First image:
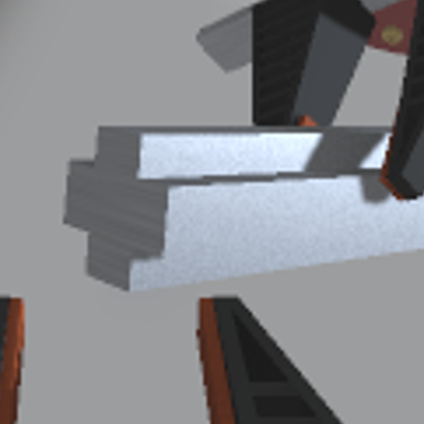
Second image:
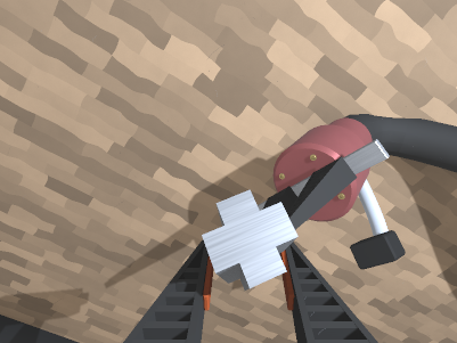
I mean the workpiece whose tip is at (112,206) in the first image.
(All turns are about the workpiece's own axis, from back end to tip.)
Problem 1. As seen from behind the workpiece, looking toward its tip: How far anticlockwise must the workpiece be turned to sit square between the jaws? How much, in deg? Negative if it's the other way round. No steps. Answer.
-23
